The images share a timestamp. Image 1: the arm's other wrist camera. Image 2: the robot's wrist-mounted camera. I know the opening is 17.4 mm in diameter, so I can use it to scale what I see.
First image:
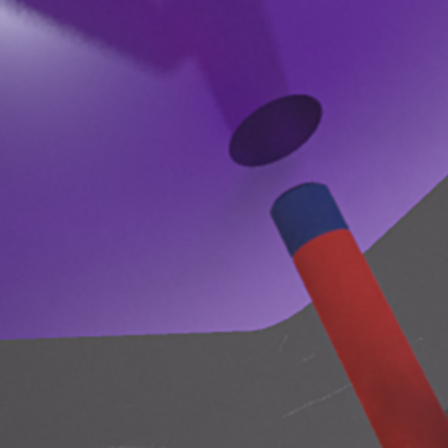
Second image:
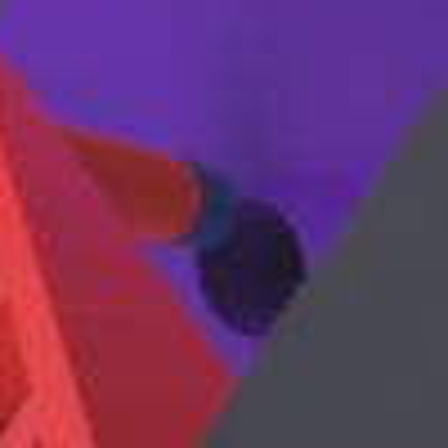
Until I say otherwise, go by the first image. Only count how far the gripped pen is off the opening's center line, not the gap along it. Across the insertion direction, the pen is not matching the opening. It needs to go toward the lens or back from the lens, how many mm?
Toward the lens, 7 mm.

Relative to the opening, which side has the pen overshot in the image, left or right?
Left

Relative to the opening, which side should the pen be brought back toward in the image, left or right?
Right

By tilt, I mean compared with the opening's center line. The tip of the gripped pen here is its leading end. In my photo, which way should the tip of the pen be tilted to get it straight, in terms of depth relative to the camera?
Away from the camera

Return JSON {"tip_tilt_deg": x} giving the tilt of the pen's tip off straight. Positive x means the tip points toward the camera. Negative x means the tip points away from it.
{"tip_tilt_deg": 4}

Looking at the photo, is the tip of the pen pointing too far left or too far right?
It's pointing too far right.
